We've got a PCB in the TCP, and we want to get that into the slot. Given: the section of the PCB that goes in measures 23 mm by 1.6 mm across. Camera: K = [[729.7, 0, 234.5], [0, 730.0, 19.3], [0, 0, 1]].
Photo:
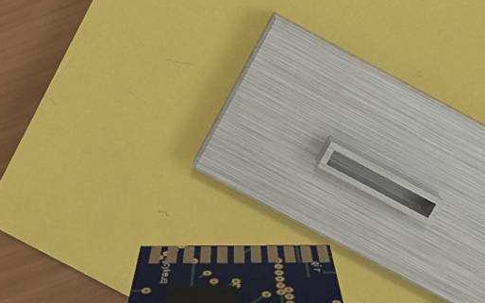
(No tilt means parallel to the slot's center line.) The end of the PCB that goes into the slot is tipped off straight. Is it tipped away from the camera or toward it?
toward
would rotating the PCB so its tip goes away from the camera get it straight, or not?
yes
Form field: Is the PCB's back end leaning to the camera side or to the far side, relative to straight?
The back end leans 8.0° to the far side.
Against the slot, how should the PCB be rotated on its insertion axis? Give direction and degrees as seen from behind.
Clockwise 28.3°
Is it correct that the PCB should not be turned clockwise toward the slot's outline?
No
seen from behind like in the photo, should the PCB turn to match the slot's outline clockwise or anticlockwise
clockwise
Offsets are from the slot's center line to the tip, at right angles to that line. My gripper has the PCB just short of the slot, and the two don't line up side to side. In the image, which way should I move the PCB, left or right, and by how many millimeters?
Right, 24.7 mm
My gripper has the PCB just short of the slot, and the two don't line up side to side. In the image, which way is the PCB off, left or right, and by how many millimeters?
Left, 24.7 mm
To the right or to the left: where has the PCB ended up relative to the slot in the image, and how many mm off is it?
To the left, 24.7 mm
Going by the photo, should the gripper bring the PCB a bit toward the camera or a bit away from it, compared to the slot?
A bit away from the camera, 21.7 mm.
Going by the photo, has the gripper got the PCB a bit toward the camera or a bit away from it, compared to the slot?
A bit toward the camera, 21.7 mm.
